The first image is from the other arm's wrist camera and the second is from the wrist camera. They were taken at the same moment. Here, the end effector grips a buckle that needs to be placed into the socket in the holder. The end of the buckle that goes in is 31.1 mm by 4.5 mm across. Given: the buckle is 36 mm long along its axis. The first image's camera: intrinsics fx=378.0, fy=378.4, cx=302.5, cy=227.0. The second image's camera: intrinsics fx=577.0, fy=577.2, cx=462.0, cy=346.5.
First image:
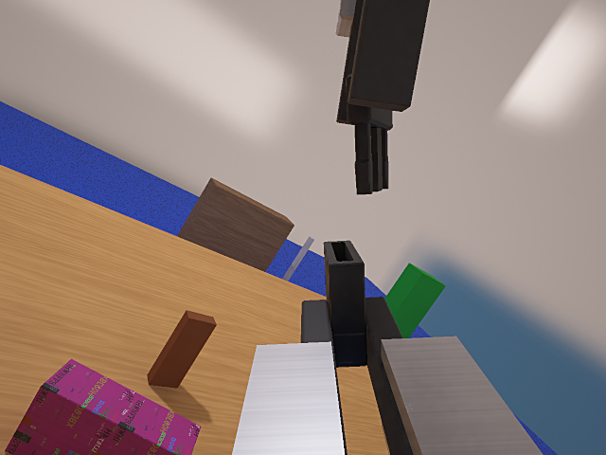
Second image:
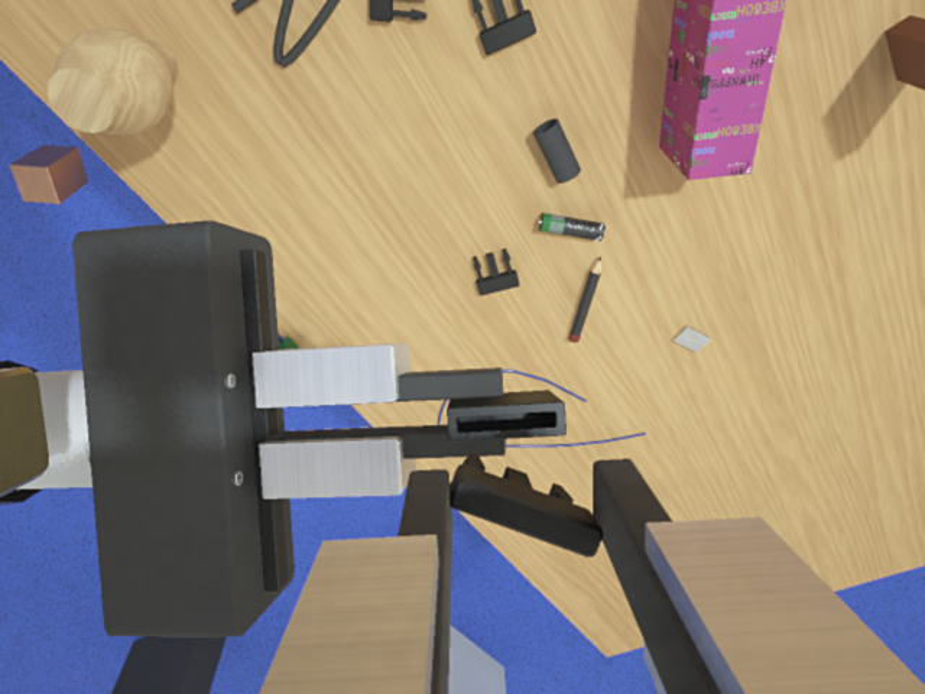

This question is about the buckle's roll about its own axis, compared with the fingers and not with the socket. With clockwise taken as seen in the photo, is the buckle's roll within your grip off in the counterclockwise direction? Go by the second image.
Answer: No
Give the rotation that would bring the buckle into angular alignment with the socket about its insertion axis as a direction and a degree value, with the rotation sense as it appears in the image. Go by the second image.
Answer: anticlockwise 23 deg
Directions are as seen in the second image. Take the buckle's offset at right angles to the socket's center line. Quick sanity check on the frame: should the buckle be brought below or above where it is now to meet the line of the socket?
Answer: Above
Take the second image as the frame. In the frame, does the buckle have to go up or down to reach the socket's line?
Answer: It has to go up in the frame.
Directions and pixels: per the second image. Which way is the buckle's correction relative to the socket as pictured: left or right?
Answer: Left
